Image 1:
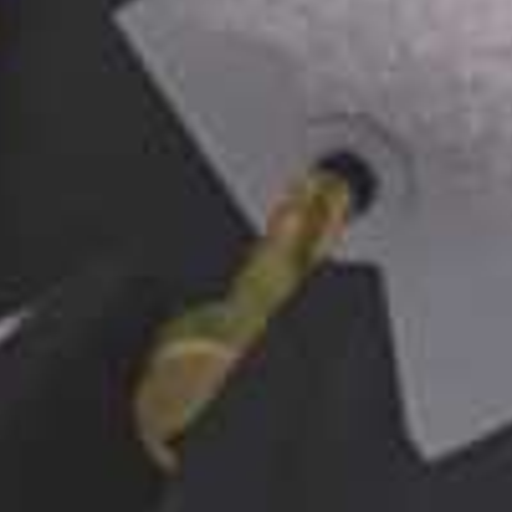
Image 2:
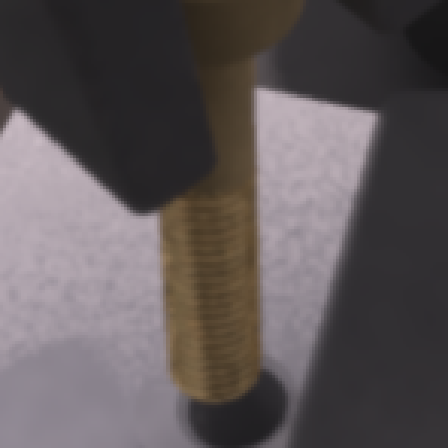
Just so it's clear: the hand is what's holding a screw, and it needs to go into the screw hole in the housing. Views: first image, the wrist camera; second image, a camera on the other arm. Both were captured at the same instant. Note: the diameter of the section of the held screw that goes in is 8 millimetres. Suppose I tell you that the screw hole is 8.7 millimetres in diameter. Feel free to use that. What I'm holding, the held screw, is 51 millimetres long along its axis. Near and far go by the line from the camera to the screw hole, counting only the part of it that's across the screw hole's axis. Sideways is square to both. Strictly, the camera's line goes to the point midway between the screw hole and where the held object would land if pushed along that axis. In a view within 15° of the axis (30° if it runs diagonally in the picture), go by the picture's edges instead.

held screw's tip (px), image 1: (319, 200)
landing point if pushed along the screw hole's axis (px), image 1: (335, 182)
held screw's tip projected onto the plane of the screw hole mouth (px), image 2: (225, 402)
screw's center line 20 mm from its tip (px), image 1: (282, 272)

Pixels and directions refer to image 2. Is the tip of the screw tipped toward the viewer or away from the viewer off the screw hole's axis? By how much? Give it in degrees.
toward, 4 deg

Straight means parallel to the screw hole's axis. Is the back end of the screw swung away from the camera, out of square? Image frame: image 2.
Yes
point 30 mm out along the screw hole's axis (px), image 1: (249, 297)
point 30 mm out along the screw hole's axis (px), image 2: (183, 194)
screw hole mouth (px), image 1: (341, 186)
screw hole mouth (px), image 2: (236, 401)
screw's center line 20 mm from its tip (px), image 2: (208, 207)
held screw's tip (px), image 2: (215, 367)
